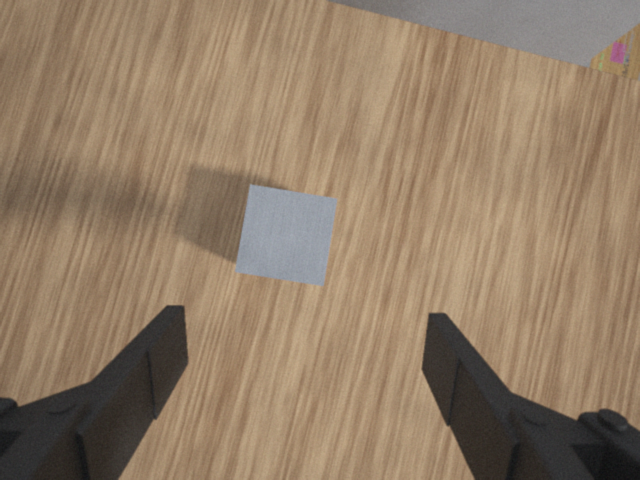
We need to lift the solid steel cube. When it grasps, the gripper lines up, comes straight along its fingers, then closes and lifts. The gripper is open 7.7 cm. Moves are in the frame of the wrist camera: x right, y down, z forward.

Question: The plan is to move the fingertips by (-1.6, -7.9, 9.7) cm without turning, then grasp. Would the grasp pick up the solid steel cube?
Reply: No

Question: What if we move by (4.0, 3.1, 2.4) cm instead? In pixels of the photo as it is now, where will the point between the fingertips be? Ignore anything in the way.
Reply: (411, 400)

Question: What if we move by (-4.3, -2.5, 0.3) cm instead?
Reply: (176, 259)
